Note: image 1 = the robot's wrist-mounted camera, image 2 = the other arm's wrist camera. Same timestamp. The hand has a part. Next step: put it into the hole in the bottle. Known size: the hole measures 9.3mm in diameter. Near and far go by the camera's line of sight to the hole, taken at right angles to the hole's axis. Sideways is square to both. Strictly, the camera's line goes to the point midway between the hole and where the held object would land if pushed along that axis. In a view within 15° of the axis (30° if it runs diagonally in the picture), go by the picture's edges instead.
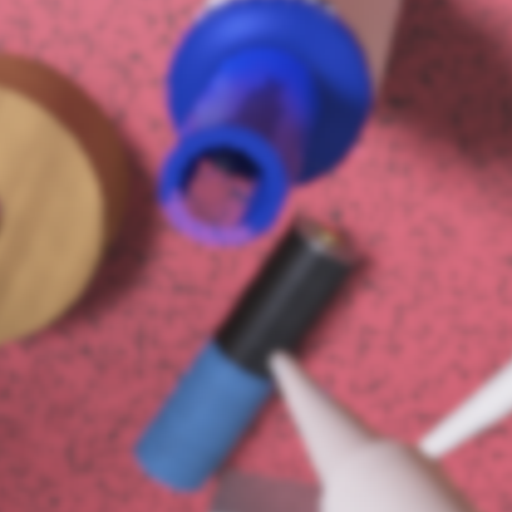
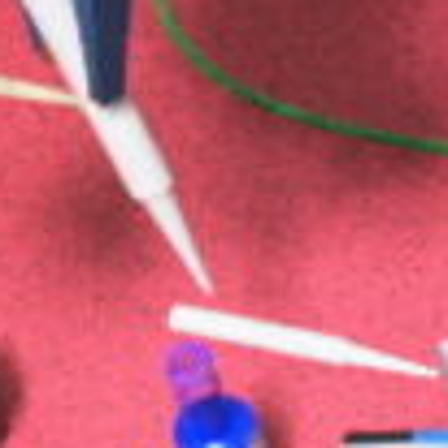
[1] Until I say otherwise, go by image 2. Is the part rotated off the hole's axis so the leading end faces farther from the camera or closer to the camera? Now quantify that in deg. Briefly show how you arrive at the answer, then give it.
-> If it were straight, the part would be seen about 35° from end-on
It's seen about 53° from end-on
Its rear end leans 53 - 35 = 18° farther from the camera, so its leading end points closer to the camera
=> 18° closer
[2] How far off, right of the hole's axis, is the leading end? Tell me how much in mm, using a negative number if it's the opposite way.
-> 11.7
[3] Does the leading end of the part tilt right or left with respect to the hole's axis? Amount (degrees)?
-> 8° right
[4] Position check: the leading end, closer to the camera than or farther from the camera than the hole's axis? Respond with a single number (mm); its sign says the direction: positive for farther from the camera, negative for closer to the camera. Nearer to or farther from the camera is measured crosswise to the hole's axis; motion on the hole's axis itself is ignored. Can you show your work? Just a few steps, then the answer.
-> Image 2: leading end at (208,291), hole at (186,361)
Image 1: leading end at (279,360), hole at (223,187)
Let g be the gap along the axis, d the offset away from image 2's camera, and s the offset to the right in image 2
s ≈ 11.7 mm
In image 2 it looks 15.2 mm out along the axis: 0.53 g + 0.85 d - 0.03 s = 15.2
In image 1 it looks 12.3 mm across the axis (right is positive): 0.98 d + 0.19 s = 12.3
Solving: g = 12.9 mm, d = 10.3 mm
=> 10.3
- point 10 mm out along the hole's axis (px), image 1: (209,216)
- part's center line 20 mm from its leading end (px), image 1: (331,429)
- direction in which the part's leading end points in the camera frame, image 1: [-0.40, -0.17, 0.90]
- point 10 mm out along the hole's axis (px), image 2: (178,342)
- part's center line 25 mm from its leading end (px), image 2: (171,221)
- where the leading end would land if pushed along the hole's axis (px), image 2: (217,316)
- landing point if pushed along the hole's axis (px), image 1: (293,314)
